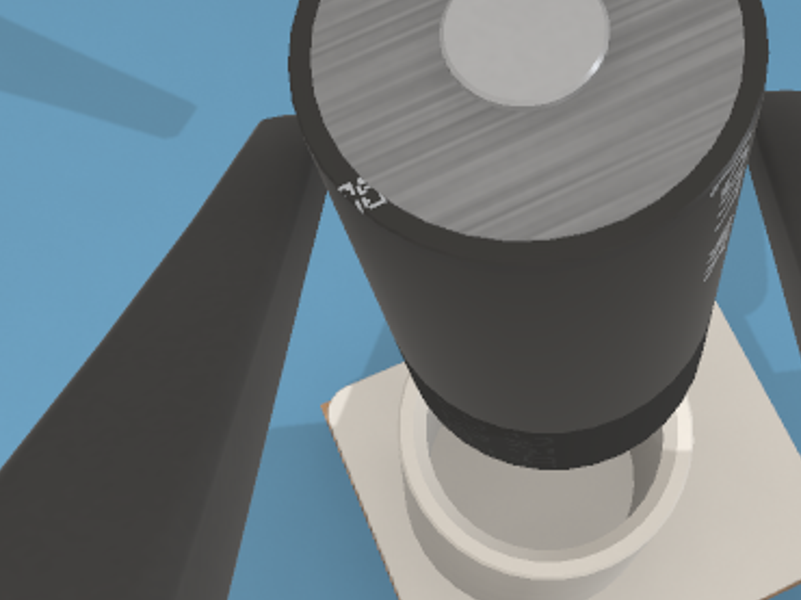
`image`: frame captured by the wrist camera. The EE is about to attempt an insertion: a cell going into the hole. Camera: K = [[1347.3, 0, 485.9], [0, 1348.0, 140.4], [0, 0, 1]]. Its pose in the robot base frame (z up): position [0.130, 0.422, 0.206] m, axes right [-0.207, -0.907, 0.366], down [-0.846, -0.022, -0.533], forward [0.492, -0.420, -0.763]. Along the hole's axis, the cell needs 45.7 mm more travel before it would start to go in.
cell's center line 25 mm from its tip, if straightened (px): (572, 234)
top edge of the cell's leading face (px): (549, 180)

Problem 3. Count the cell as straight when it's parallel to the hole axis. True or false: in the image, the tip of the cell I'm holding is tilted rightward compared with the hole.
True

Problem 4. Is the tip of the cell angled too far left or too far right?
Too far right
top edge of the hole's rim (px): (543, 310)

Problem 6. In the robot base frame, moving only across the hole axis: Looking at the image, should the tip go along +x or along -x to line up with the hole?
-x
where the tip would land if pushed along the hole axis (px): (528, 420)

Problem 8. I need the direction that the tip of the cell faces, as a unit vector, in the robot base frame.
[0.06, -0.45, -0.89]

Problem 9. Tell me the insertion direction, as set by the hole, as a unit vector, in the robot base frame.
[0.09, -0.36, -0.93]
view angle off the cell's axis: 18°
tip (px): (552, 318)

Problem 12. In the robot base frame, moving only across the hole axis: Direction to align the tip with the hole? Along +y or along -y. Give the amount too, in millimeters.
2.2 mm -y
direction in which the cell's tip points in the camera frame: [0.07, 0.43, 0.90]
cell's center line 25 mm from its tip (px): (544, 233)
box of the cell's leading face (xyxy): [402, 181, 704, 470]
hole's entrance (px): (545, 424)
